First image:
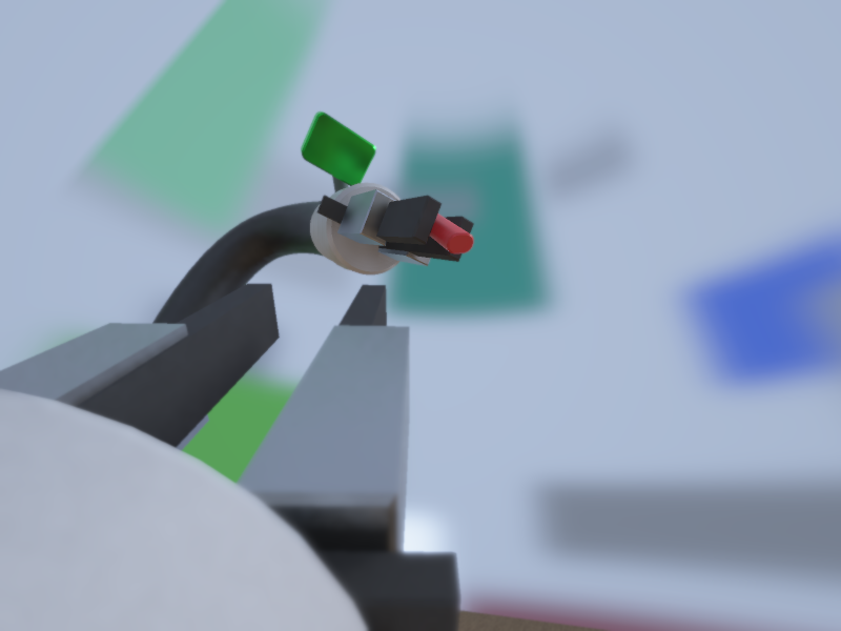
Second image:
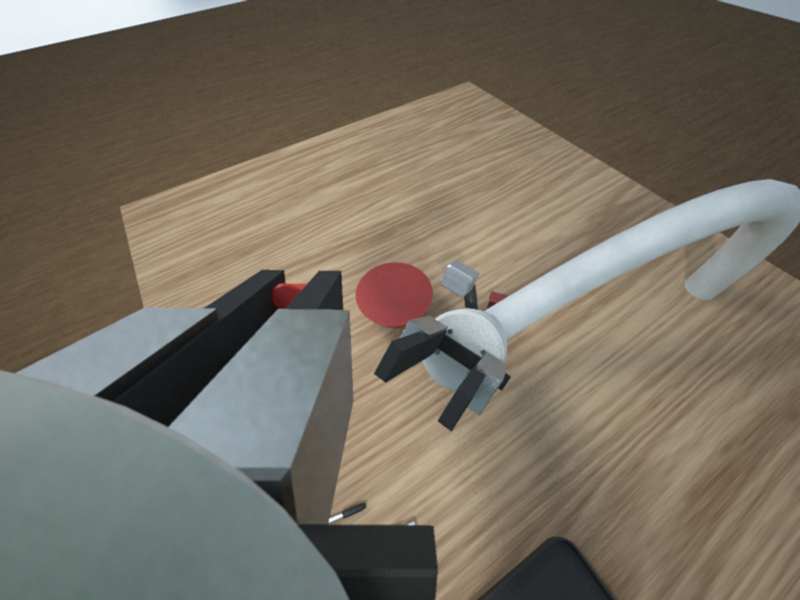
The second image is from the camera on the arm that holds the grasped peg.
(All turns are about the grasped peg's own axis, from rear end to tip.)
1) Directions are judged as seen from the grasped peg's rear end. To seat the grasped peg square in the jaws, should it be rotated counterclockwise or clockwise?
counterclockwise
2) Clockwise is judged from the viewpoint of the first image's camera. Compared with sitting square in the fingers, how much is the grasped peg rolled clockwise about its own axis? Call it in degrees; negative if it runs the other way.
-26
